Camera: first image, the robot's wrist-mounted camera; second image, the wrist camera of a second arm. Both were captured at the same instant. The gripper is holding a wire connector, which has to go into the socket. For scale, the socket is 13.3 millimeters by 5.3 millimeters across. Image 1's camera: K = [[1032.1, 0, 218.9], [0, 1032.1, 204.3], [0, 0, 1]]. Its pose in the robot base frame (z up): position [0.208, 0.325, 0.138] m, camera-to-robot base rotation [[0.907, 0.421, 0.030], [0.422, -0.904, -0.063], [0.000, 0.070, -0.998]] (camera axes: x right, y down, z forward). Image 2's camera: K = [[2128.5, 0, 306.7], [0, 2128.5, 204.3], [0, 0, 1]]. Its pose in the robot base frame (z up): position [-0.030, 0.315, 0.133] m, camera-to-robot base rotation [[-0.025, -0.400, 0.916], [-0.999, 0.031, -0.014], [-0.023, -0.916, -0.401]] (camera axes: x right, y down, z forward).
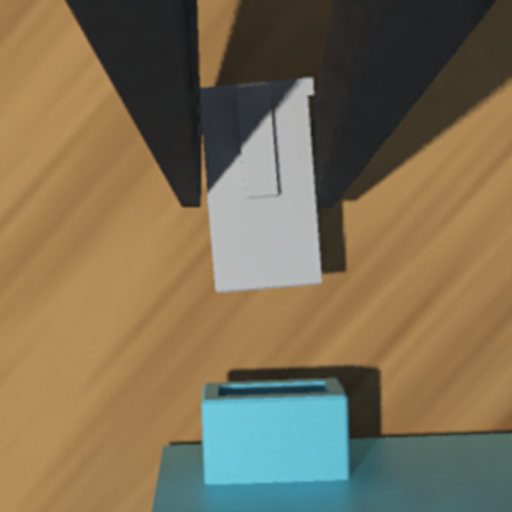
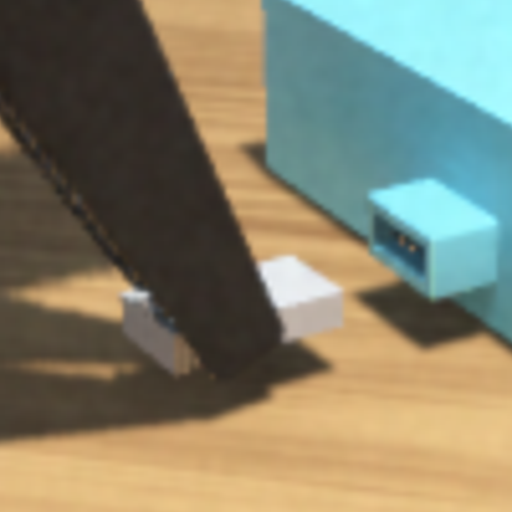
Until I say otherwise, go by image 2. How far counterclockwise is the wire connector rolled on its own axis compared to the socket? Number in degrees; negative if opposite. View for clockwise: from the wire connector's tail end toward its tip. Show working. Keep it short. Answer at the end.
Across its tip, its midline runs from (318, 307) to (318, 272)
Matched to the socket, that would run from (318, 307) to (318, 272)
So it's rolled about 0°
Final answer: 0
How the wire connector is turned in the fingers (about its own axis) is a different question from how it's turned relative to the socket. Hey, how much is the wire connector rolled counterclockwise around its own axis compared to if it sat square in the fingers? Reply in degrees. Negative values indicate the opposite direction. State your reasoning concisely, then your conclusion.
Across its tip, its midline runs from (318, 307) to (318, 272)
Square in the fingers, that would run from (318, 307) to (318, 272)
So it's rolled about 0°
Final answer: 0
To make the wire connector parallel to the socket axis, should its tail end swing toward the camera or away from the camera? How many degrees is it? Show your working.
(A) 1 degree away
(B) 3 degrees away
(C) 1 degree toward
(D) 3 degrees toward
If it were straight, the wire connector would be seen about 65° from end-on
It's seen about 62° from end-on
Its tail end leans 65 - 62 = 3° toward the camera, so its tip points away from the camera
Final answer: B
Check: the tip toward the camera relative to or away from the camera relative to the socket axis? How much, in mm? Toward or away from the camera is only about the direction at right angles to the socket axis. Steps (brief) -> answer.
Image 2: tip at (318, 290), socket at (398, 246)
Image 1: tip at (267, 285), socket at (272, 388)
Let g be the gap along the axis, d the offset away from image 2's camera, and s the offset downward in image 2
s ≈ 2.9 mm
In image 2 it looks 11.6 mm out along the axis: 0.89 g + 0.46 d = 11.6
In image 1 it looks -0.2 mm across the axis (right is positive): 0.86 d - 0.52 s = -0.2
Solving: g = 12.2 mm, d = 1.5 mm
Final answer: Away, 1.5 mm
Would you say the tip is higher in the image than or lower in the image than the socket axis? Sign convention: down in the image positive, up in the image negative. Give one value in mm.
2.9
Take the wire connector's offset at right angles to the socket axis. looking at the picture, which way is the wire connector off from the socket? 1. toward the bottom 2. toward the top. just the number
1
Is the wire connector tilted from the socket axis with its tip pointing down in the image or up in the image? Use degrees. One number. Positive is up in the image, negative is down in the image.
0
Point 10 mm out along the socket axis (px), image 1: (269, 308)
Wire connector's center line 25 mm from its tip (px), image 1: (251, 84)
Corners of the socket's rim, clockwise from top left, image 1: (218, 385), (324, 381), (329, 392), (218, 396)
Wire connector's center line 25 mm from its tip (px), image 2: (148, 333)
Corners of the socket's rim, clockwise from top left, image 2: (373, 211), (424, 246), (424, 283), (373, 246)
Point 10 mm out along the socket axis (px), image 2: (332, 263)
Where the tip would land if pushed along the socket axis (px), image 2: (398, 269)
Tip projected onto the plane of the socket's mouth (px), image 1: (271, 382)
